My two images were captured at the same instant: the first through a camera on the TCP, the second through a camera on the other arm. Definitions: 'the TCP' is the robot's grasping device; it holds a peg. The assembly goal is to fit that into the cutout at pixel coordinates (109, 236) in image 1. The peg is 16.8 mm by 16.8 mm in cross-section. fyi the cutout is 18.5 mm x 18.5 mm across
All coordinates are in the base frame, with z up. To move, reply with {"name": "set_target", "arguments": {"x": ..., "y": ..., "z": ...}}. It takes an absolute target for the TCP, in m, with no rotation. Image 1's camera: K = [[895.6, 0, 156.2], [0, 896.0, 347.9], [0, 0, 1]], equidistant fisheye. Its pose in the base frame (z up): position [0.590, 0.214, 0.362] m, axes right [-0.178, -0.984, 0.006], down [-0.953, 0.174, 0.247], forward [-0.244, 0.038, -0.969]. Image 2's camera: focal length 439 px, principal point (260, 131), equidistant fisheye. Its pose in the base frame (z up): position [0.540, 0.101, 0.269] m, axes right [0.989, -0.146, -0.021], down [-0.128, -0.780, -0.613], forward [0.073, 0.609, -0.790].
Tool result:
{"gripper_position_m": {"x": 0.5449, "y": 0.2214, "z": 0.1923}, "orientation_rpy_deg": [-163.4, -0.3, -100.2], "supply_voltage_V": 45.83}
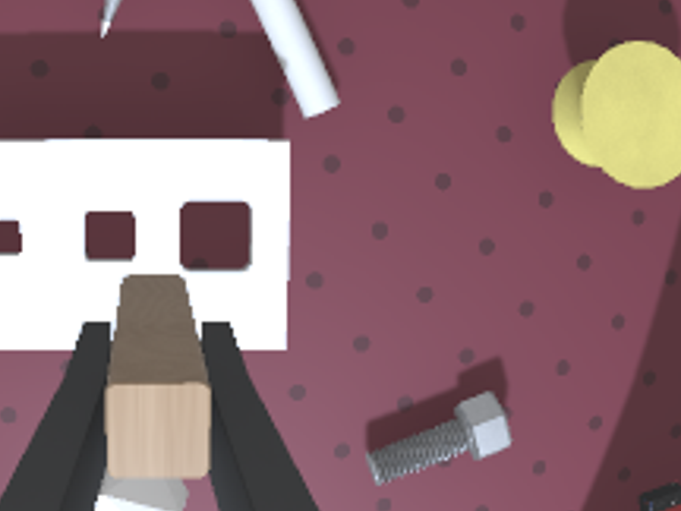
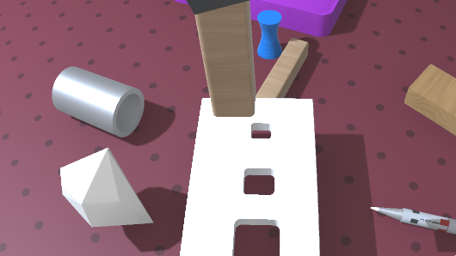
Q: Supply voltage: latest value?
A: 45.83 V
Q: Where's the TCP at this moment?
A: {"x": 0.5449, "y": 0.2214, "z": 0.1923}
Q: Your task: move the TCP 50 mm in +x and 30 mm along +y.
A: {"name": "set_target", "arguments": {"x": 0.5949, "y": 0.2514, "z": 0.1923}}
